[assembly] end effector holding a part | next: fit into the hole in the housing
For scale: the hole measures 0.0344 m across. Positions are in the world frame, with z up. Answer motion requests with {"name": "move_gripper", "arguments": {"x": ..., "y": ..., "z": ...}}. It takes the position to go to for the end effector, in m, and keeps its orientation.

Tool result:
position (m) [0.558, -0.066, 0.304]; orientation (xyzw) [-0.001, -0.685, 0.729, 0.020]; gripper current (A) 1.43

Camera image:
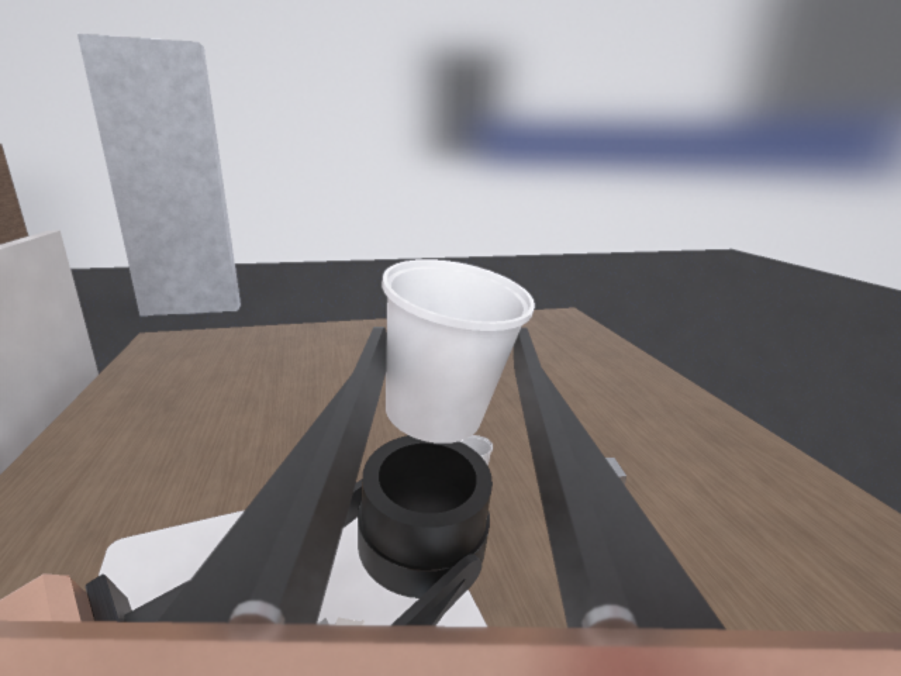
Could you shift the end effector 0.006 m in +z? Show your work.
Now at [0.558, -0.066, 0.304]
Move by [0.000, 0.000, 0.006]
x: 0.558 + 0.000 = 0.558
y: -0.066 + 0.000 = -0.066
z: 0.304 + 0.006 = 0.310
Answer: {"name": "move_gripper", "arguments": {"x": 0.558, "y": -0.066, "z": 0.310}}
